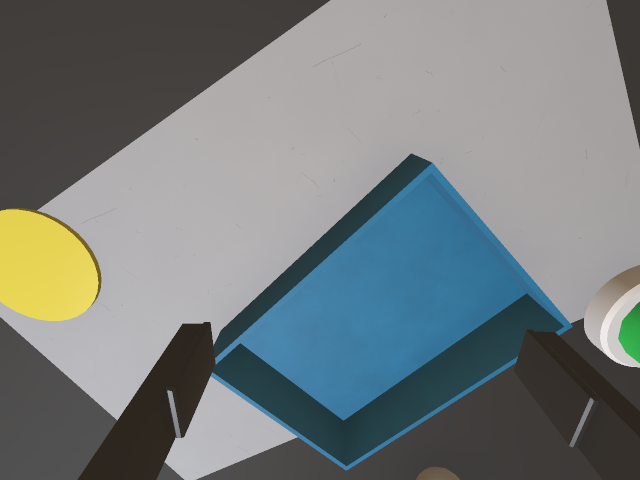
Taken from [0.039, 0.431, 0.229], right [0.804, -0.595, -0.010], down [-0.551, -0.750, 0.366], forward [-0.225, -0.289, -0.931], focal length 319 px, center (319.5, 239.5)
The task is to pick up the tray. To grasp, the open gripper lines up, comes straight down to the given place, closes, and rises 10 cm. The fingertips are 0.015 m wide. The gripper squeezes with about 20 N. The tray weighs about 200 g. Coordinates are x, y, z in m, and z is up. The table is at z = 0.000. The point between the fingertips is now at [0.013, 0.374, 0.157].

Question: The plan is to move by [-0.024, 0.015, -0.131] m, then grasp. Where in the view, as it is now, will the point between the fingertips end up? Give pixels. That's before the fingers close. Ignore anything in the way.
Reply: [299, 215]

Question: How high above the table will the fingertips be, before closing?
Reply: 0.026 m

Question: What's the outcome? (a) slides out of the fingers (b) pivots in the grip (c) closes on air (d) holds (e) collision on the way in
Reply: e
